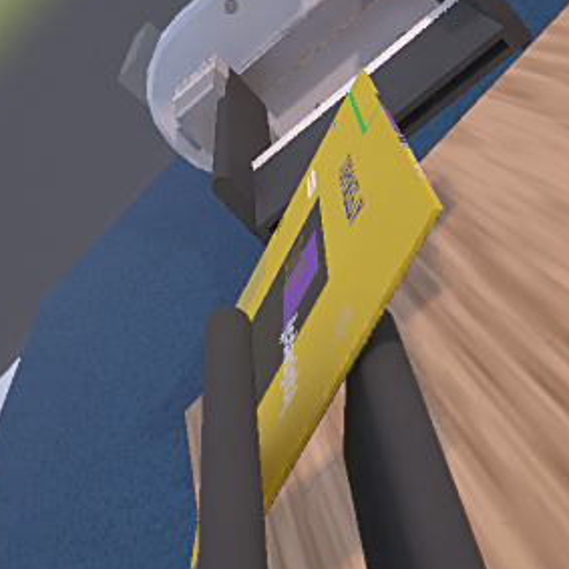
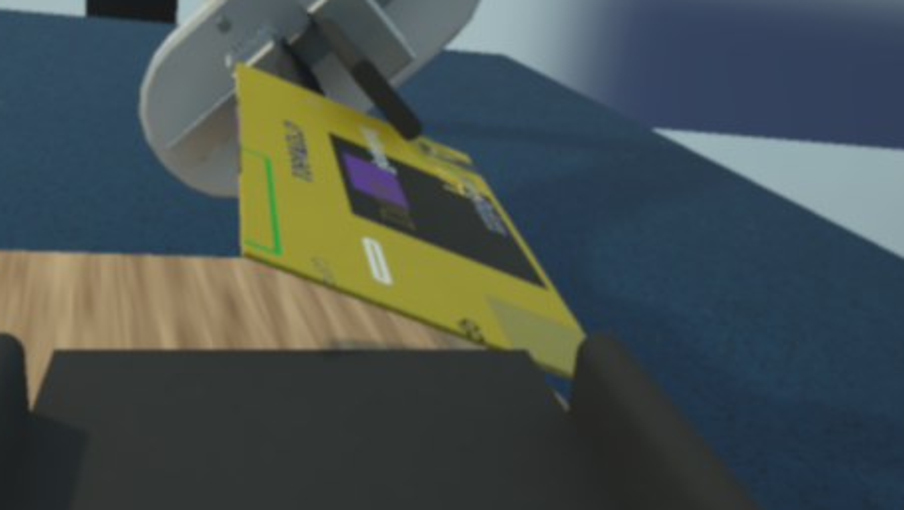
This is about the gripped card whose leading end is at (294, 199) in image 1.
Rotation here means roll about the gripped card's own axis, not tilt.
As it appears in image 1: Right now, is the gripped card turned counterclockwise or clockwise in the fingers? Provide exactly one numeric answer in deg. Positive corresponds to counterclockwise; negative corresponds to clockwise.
-26.4
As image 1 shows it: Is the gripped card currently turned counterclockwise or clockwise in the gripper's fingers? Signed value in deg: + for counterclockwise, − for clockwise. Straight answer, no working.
-26.4
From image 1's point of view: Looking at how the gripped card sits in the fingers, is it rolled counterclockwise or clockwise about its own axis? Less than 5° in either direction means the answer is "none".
Clockwise
